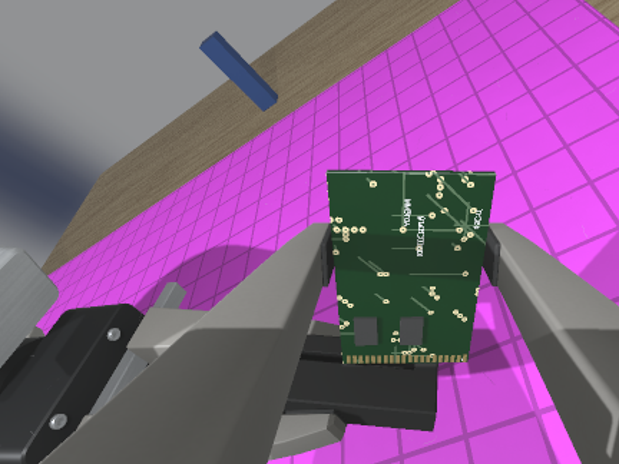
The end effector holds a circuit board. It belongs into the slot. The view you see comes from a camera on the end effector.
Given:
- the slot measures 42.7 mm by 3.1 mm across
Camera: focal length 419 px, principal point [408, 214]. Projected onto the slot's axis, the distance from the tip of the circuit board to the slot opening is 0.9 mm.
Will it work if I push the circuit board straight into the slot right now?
Not yet. Tilt the circuit board's tail end 13° closer to the camera, pivoting on its tip. Roll it 6° clockwise, as seen from its tail end. Shift the circuit board 18 mm left and 3 mm farther from the camera. Then push it straight in.
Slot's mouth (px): [350, 359]
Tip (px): [405, 361]
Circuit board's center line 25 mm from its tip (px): [407, 306]
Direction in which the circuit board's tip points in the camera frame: [-0.03, 0.85, 0.53]
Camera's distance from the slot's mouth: 14.9 cm
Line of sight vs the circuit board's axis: 39°
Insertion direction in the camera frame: [-0.02, 0.71, 0.71]
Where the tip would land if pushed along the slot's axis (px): [405, 362]
